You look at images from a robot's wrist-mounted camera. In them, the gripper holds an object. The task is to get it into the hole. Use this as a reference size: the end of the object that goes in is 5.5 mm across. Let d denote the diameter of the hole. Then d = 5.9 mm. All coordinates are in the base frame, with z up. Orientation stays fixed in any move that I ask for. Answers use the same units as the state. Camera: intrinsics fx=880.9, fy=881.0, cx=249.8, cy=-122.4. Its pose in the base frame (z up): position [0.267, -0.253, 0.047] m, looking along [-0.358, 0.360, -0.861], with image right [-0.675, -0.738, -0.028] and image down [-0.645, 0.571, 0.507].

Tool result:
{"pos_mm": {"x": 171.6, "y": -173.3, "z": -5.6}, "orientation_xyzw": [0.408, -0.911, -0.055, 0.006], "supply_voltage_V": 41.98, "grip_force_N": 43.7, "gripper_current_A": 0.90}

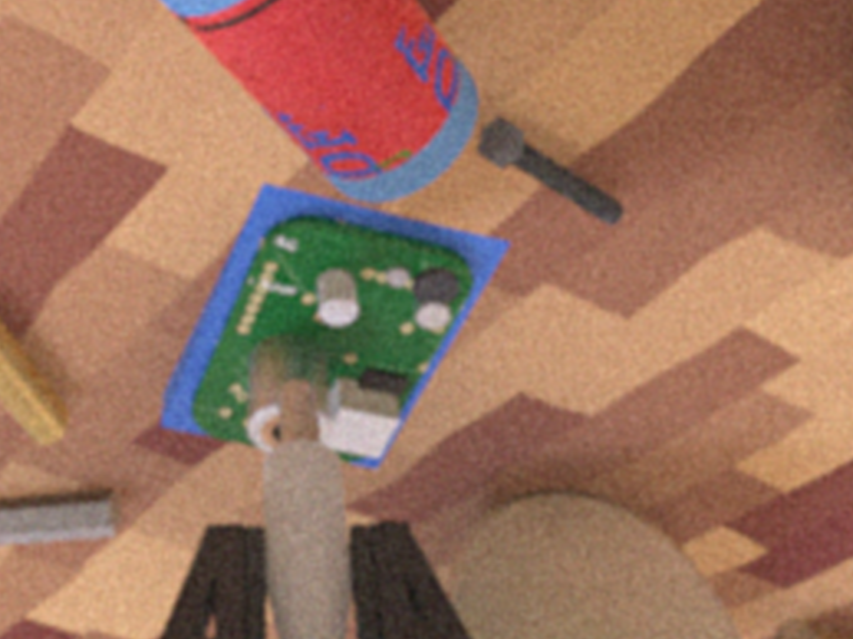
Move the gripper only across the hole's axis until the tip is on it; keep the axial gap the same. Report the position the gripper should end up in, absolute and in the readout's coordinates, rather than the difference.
{"x": 160.4, "y": -162.5, "z": -3.9}
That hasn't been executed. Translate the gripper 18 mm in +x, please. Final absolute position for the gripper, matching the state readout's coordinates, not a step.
{"x": 189.6, "y": -173.3, "z": -5.6}
